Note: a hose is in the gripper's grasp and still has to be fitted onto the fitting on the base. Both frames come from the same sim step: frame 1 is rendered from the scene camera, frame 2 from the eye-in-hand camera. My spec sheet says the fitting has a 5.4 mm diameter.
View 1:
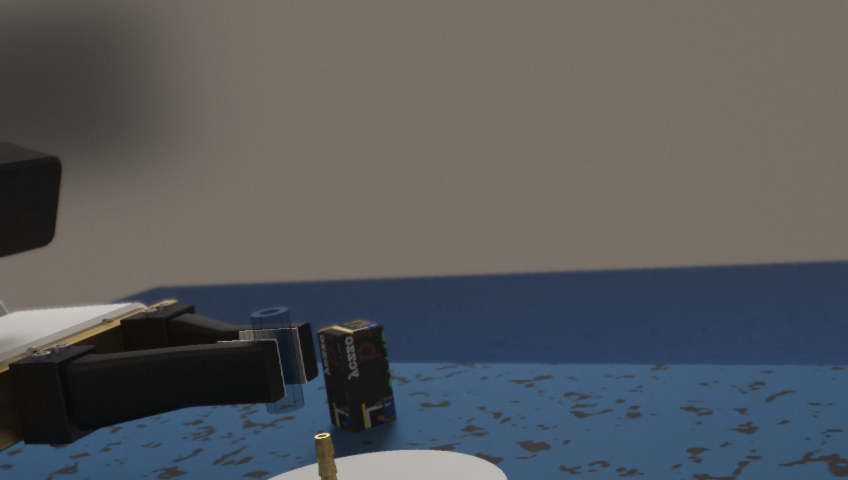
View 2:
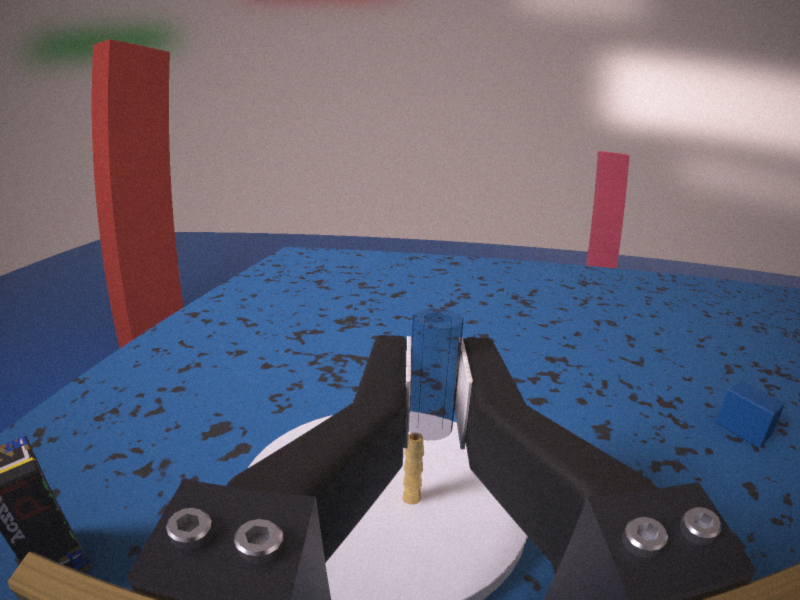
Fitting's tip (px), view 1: (322, 435)
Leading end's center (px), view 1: (286, 408)
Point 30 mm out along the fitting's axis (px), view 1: (305, 332)
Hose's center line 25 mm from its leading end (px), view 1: (271, 321)
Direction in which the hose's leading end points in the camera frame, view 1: [0.15, 0.98, 0.15]
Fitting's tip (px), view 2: (415, 437)
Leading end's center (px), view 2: (429, 427)
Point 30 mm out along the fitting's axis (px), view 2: (419, 331)
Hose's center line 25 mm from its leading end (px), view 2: (437, 330)
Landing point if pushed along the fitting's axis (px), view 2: (427, 457)
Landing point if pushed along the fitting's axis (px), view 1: (291, 439)
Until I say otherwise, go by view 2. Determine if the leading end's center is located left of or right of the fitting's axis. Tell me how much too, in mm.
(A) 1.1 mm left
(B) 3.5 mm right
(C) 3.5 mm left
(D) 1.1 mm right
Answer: B
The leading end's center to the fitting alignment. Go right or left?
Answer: Left
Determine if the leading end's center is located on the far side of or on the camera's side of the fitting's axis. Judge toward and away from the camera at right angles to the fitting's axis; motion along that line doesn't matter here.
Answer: Camera's side
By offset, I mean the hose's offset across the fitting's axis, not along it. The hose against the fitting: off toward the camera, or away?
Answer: toward the camera
